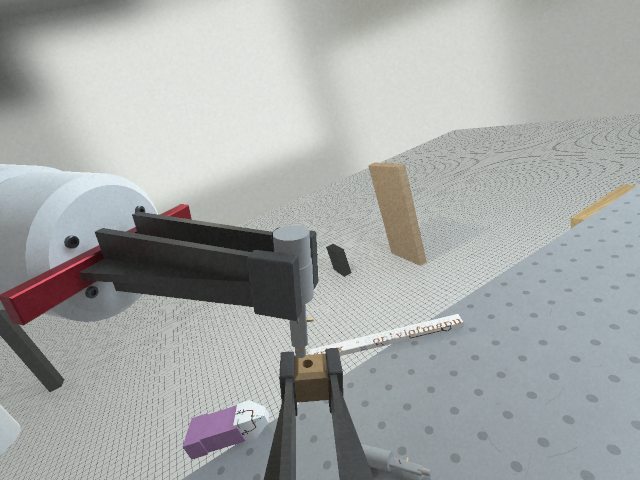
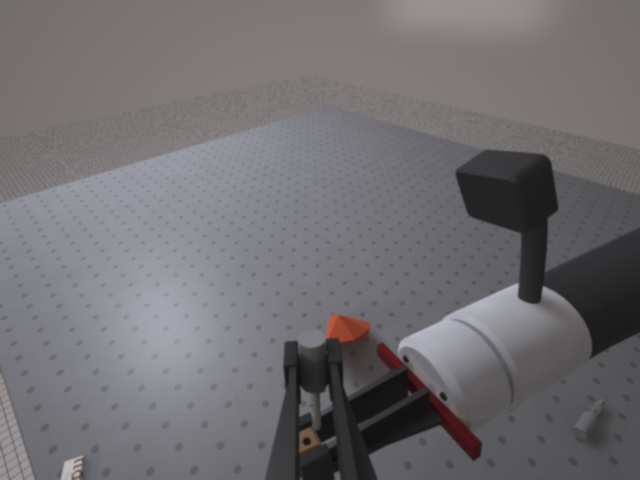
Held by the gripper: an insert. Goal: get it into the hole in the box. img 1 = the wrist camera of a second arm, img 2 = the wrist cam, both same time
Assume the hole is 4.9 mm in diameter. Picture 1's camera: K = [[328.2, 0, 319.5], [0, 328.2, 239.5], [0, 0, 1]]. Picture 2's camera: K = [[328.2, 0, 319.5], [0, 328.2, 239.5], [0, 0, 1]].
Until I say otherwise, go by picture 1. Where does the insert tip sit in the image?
[300, 354]
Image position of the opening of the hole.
[307, 363]
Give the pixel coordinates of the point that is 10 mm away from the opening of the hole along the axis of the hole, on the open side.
[306, 346]
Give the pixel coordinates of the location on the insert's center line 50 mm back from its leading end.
[292, 249]
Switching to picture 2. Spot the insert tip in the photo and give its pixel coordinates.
[316, 426]
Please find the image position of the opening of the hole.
[306, 441]
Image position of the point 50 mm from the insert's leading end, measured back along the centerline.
[312, 349]
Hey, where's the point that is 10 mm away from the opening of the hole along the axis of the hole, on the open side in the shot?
[305, 428]
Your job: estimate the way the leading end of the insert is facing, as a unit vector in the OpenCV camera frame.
[0.04, 0.93, 0.37]
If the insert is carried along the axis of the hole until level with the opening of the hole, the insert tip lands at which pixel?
[317, 441]
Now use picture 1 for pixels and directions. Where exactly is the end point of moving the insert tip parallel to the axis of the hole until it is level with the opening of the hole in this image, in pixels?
[302, 373]
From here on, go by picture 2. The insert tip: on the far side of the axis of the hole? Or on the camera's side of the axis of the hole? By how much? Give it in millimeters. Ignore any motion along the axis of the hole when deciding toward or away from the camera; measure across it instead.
Camera's side, 0.6 mm
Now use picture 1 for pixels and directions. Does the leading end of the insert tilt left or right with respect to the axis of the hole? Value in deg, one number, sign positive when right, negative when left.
0.0
